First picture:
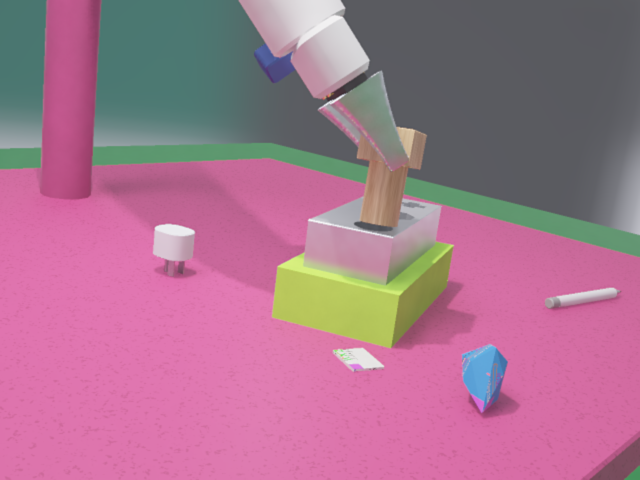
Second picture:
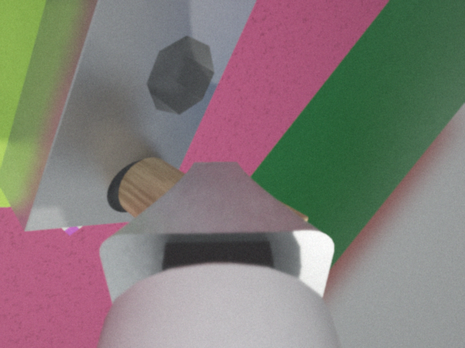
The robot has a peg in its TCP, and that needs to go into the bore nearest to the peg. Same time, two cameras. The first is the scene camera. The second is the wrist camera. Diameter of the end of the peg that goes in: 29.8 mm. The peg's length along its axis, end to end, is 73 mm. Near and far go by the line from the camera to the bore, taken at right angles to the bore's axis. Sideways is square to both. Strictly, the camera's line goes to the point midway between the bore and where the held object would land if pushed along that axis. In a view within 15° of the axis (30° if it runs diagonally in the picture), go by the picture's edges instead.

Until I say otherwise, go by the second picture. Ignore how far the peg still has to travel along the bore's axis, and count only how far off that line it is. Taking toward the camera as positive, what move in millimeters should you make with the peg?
1 mm
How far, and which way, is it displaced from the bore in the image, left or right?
3 mm right
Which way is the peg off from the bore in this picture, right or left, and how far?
Right, 3 mm
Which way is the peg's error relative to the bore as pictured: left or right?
Right
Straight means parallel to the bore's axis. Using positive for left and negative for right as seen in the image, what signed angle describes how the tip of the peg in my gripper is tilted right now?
7°
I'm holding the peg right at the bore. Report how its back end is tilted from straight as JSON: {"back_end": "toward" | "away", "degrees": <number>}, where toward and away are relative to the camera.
{"back_end": "toward", "degrees": 6}
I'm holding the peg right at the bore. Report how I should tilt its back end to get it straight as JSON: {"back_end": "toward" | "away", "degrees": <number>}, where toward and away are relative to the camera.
{"back_end": "away", "degrees": 6}
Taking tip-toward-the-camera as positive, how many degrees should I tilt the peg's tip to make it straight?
6 degrees
